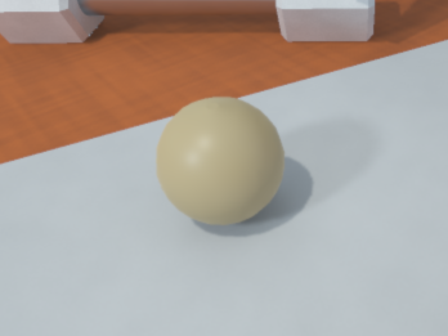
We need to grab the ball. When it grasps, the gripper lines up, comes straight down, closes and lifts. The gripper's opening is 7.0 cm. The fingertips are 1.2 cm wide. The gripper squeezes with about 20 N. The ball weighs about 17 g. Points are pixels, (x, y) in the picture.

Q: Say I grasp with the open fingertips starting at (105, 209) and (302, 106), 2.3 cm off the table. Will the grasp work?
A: Yes
